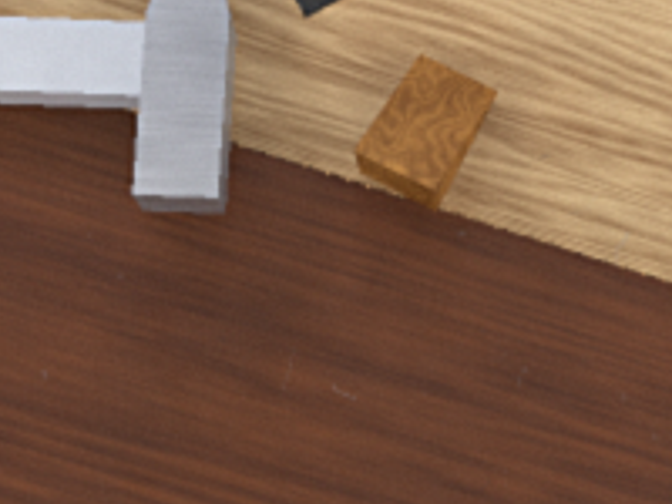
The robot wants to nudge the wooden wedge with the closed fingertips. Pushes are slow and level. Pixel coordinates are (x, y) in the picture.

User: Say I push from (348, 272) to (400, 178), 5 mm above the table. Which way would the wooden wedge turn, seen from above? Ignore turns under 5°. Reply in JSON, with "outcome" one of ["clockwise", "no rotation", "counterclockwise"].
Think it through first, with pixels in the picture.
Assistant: In the picture, it goes mostly up.
The center of mass is at (419, 141). Projected to the push's height, it's at (419, 146).
The push's line passes through the center of mass.
Pushing up, through the center of mass, slides it with almost no turn.
Answer: {"outcome": "no rotation"}
